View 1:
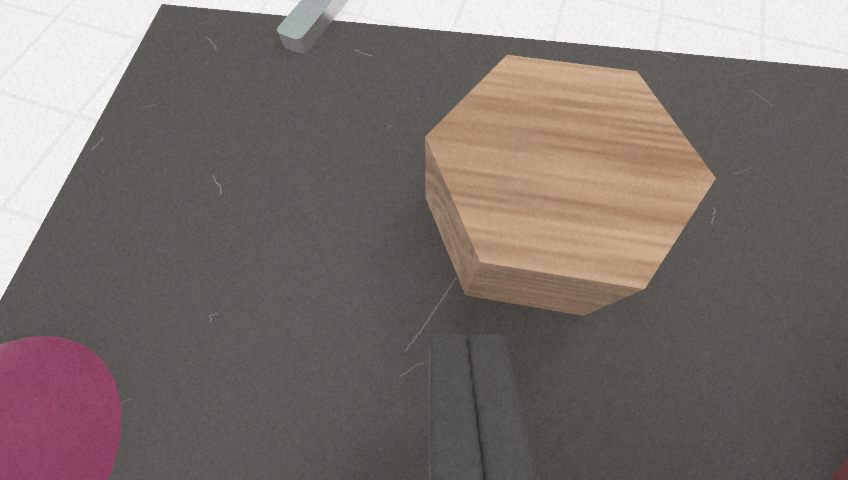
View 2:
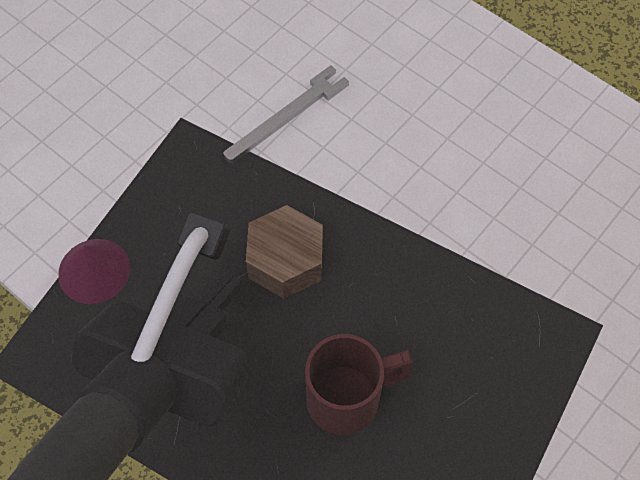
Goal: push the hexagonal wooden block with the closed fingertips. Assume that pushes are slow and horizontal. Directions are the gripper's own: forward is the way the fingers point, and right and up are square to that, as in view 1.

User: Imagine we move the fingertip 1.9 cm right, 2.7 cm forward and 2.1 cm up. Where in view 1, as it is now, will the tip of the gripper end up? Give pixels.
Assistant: [526, 227]

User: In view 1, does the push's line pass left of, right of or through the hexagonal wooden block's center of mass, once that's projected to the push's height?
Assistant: Through it

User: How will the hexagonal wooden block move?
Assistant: It slides along with almost no turn.

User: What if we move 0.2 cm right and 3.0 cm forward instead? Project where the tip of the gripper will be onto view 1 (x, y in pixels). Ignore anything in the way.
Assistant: [464, 279]

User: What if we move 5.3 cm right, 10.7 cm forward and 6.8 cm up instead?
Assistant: [583, 28]

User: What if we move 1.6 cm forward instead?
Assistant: [460, 307]

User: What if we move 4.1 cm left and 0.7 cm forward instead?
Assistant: [310, 331]

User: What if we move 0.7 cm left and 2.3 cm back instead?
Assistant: [440, 440]
